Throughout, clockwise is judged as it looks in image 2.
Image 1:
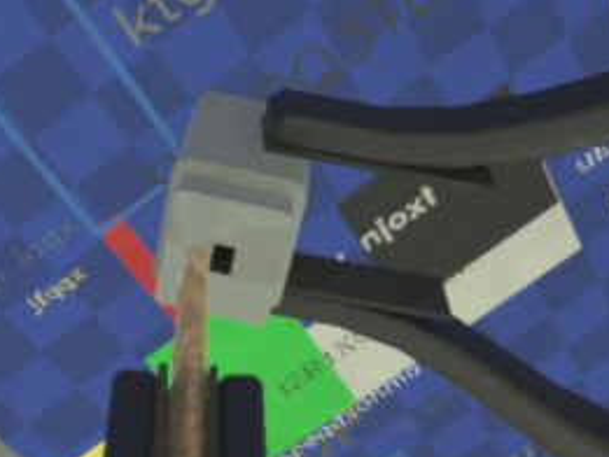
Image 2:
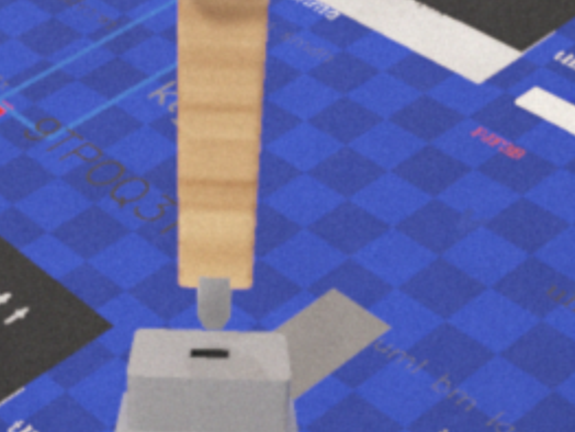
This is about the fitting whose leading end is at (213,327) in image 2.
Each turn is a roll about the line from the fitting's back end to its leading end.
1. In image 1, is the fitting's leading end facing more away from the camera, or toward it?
Away
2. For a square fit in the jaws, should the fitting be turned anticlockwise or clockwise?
Anticlockwise
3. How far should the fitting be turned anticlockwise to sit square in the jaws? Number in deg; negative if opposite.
+11
